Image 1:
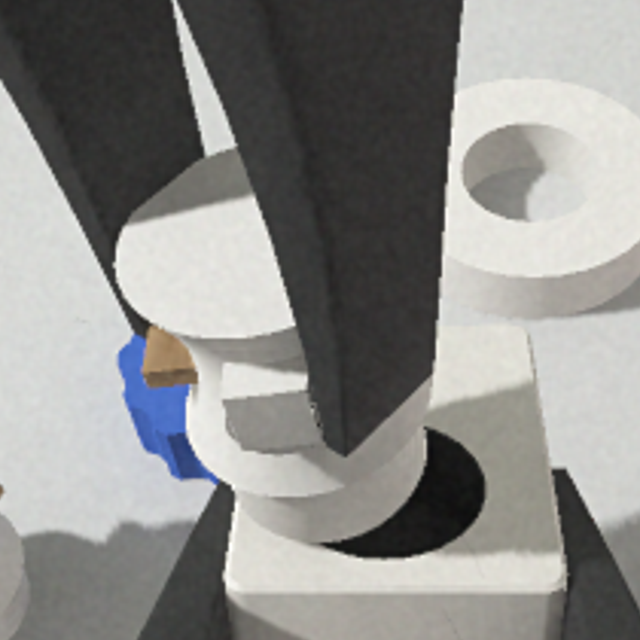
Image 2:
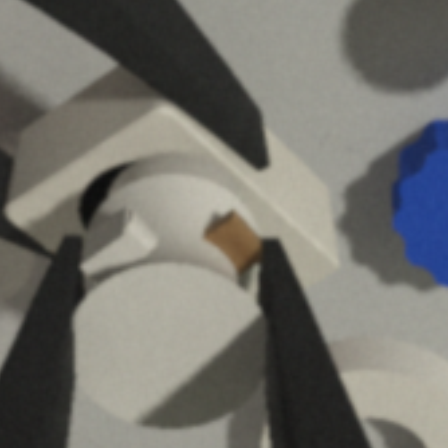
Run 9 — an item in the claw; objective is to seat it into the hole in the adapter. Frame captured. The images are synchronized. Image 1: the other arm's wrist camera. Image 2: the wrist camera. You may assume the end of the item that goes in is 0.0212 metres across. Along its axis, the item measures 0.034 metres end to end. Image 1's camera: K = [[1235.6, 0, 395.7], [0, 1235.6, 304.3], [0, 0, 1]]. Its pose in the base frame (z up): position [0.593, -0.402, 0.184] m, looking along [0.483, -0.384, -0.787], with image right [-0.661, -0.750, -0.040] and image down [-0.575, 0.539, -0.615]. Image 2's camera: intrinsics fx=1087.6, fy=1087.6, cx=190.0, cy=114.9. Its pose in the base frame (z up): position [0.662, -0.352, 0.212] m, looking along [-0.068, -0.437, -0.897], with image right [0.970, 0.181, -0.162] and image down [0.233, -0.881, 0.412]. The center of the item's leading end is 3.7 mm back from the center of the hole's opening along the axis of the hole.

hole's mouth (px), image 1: (384, 485)
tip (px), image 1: (330, 462)
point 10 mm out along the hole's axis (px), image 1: (384, 414)
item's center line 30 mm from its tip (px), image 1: (266, 264)
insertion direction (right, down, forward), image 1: [0.00, 0.83, 0.56]
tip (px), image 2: (175, 210)
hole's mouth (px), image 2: (148, 212)
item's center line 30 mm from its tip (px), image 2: (170, 329)
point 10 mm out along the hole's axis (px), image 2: (147, 259)
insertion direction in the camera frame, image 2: [0.00, -0.64, 0.77]
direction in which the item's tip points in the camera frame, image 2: [0.01, -0.42, 0.91]
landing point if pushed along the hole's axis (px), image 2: (175, 193)
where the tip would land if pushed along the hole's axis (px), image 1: (331, 488)

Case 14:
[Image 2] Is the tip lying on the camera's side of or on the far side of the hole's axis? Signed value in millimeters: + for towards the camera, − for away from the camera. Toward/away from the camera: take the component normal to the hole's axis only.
4.1

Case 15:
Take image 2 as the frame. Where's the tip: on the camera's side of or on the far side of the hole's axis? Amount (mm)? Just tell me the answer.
camera's side, 4.1 mm

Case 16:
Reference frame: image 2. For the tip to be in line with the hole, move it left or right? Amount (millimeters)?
left, 4.1 mm

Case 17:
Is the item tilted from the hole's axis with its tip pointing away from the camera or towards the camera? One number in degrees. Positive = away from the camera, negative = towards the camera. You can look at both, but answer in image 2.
15

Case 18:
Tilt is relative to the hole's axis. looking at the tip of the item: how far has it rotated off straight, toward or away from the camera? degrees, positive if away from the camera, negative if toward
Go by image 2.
+15°
